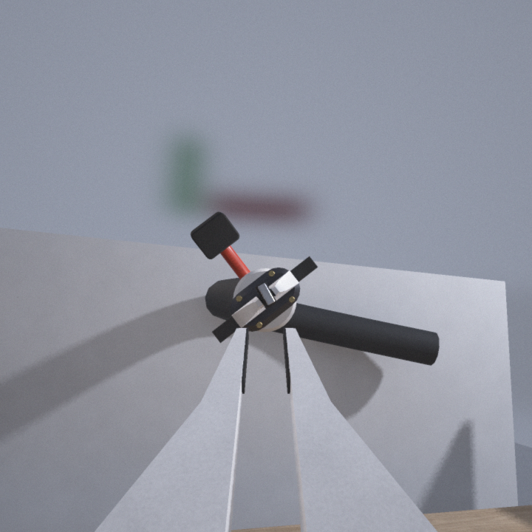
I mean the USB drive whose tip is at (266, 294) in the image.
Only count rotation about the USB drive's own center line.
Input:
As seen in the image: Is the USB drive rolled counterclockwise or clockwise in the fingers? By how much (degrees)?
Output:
8° clockwise
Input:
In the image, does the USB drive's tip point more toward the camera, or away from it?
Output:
Toward
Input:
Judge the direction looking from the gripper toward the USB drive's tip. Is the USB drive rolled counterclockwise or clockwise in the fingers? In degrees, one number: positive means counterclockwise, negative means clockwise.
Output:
8
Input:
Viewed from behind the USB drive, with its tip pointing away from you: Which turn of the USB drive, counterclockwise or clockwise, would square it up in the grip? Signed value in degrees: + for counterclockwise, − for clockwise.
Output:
-8
